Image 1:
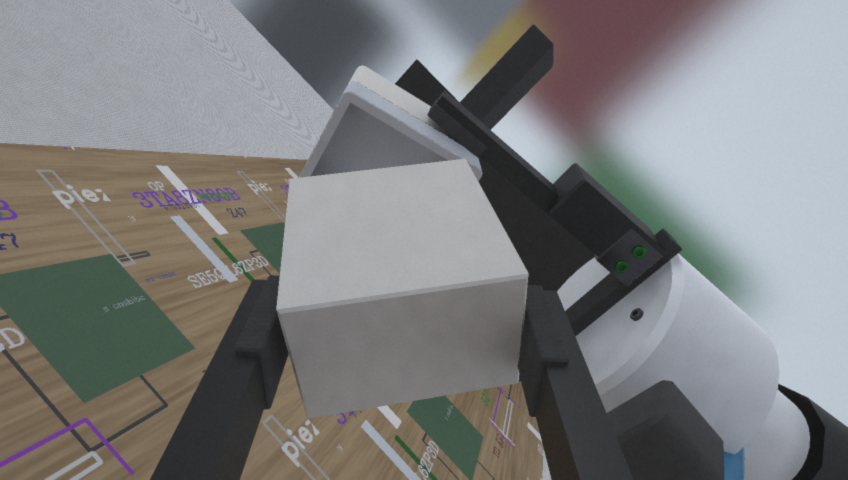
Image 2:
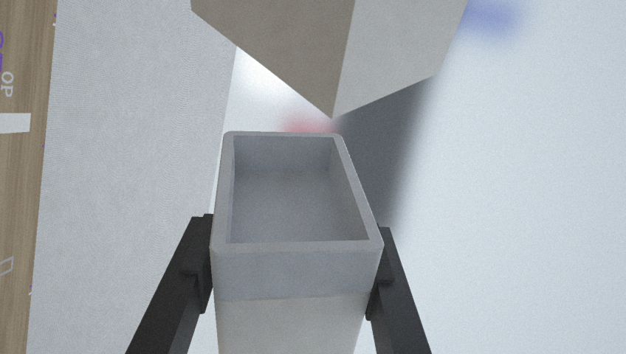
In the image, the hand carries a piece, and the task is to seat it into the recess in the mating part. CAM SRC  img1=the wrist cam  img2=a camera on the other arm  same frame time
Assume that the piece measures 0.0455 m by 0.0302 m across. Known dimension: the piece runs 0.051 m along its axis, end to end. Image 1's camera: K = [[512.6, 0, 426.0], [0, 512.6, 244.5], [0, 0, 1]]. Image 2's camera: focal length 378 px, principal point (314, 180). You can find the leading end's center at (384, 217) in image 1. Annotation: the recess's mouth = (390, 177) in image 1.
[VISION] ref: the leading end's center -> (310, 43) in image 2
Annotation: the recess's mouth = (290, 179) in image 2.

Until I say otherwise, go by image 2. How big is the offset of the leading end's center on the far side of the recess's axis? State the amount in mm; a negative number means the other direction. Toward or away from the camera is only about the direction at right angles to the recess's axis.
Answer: 1.3
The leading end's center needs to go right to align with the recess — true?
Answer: No
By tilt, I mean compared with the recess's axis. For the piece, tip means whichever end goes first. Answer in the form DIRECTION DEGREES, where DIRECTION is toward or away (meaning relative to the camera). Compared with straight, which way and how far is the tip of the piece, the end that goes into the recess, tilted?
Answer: away 10
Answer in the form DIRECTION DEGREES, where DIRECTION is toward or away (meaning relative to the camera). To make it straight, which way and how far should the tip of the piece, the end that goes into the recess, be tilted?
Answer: toward 10
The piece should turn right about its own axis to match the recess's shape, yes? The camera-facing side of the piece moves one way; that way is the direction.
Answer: No
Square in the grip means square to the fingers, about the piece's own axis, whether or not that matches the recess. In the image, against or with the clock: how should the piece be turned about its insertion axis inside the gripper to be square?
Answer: with the clock
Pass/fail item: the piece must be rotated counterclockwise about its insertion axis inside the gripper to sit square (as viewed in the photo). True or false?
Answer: False
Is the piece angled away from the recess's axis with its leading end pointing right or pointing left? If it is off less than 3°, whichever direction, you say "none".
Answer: none
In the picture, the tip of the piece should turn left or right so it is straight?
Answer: right
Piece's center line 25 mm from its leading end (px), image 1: (395, 271)
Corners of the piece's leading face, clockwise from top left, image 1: (292, 179), (462, 160), (462, 249), (312, 269)
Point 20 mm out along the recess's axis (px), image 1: (386, 202)
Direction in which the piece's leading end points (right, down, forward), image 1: [-0.17, -0.56, 0.81]
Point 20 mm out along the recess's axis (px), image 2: (296, 108)
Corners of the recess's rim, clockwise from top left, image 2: (233, 135), (333, 137), (369, 239), (225, 243)
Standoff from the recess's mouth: 34.6 mm
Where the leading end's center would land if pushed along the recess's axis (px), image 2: (298, 176)
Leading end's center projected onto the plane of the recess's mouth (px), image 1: (390, 171)
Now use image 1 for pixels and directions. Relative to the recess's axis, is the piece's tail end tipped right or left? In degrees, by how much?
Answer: 10° right
